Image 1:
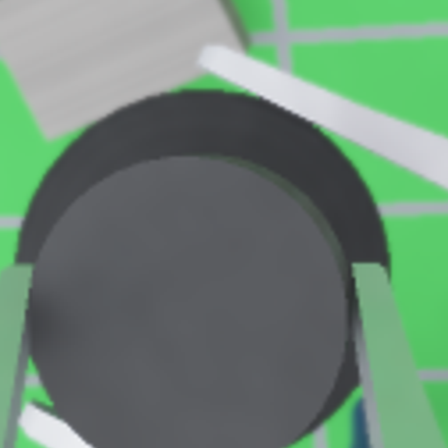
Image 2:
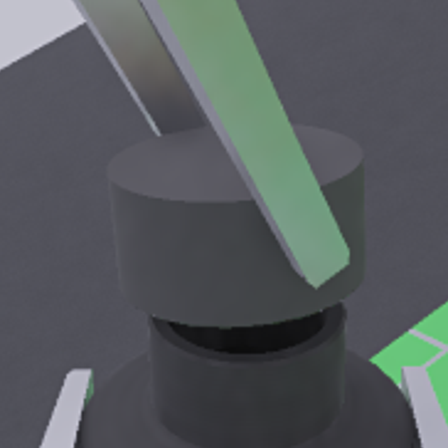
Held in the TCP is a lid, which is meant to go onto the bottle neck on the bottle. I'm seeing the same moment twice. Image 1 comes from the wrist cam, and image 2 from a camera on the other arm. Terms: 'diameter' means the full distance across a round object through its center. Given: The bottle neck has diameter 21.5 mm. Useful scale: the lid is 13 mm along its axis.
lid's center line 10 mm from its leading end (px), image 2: [237, 184]
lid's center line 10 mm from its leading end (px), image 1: [189, 314]
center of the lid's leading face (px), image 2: [243, 274]
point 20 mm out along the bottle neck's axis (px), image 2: [246, 136]
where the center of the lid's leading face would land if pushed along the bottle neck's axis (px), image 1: [204, 297]
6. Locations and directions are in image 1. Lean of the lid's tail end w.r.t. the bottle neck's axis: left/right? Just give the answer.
left
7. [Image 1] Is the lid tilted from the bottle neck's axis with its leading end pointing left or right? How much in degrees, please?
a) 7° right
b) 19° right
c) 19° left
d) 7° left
a
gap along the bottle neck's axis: 4.4 mm
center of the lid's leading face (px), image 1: [204, 302]
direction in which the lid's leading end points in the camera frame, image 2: [0.05, 0.93, 0.36]
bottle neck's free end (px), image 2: [247, 308]
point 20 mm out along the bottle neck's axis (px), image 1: [205, 316]
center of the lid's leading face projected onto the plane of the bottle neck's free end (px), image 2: [243, 310]
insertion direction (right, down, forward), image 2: [-0.01, 0.89, 0.46]
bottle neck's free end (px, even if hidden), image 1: [203, 292]
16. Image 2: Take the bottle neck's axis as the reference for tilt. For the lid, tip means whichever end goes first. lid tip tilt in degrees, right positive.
3
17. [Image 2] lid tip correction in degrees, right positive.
-3
